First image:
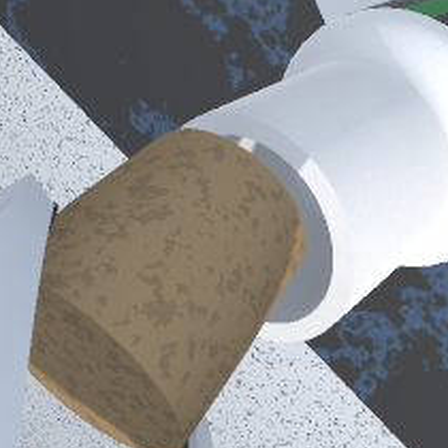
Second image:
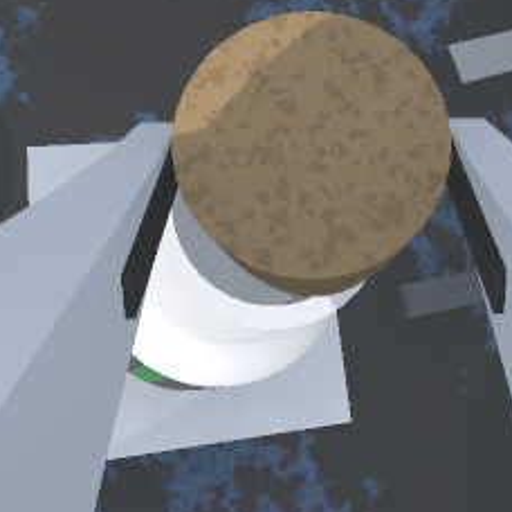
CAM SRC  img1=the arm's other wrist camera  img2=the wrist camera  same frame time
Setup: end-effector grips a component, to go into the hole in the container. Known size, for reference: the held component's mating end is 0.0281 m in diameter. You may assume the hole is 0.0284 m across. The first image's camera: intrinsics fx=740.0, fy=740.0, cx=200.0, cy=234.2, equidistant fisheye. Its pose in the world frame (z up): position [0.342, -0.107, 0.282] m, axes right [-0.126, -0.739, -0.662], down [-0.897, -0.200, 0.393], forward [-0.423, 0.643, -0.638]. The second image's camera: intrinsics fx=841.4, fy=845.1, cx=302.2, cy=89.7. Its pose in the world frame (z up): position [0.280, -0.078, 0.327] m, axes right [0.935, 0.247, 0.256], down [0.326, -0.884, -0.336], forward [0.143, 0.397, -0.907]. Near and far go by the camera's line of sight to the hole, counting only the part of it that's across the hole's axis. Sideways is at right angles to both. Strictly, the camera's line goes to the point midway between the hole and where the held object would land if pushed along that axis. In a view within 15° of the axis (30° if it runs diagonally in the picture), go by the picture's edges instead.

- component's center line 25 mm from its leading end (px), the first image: (103, 339)
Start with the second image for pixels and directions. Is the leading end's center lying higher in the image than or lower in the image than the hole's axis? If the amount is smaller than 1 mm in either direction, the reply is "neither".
neither
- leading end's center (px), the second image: (312, 204)
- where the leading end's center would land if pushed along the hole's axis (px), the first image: (239, 198)
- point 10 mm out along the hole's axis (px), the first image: (198, 263)
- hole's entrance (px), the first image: (246, 233)
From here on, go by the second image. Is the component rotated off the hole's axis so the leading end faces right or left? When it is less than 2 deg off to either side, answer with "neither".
right
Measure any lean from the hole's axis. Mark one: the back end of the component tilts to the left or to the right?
left
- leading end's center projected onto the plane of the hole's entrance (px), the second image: (305, 209)
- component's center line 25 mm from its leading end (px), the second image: (311, 150)
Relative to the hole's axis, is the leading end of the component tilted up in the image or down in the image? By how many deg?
down, 1.1 deg
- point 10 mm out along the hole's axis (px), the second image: (288, 187)
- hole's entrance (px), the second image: (271, 203)
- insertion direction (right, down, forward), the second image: [-0.26, 0.34, 0.91]
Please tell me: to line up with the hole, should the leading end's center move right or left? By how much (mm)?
left, 5 mm
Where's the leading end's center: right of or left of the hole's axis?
right
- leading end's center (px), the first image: (222, 208)
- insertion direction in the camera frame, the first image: [0.66, -0.39, 0.64]
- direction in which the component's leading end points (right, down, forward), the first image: [0.57, -0.63, 0.53]
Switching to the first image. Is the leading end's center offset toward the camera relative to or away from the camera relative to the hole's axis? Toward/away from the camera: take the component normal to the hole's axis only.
toward
